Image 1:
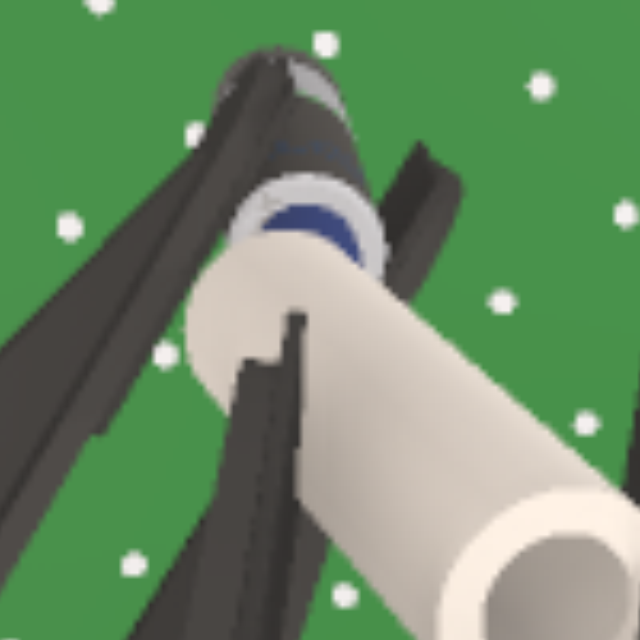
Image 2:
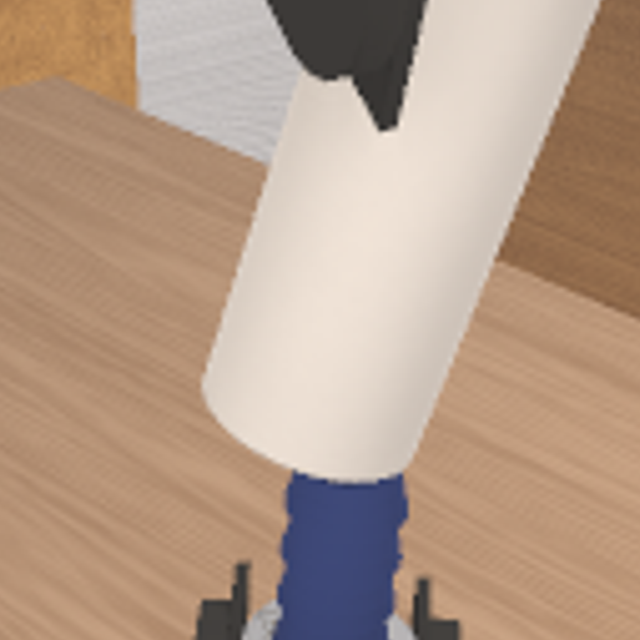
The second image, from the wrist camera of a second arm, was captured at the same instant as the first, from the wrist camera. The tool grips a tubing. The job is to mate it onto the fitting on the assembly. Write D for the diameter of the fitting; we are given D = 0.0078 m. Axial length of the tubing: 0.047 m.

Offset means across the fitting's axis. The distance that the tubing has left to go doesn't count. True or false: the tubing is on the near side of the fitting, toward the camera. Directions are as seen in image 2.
True
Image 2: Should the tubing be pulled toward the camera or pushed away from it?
pushed
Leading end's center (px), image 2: [308, 419]
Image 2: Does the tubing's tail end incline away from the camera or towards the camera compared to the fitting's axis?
Away
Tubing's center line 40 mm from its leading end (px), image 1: [502, 551]
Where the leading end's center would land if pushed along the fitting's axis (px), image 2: [304, 465]
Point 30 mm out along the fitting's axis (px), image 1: [350, 466]
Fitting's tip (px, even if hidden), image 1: [319, 314]
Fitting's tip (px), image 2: [351, 457]
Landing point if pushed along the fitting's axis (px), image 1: [275, 308]
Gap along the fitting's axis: 3 mm
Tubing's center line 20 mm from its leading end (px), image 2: [425, 98]
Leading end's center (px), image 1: [277, 323]
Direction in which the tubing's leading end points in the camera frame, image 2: [-0.34, 0.72, 0.60]
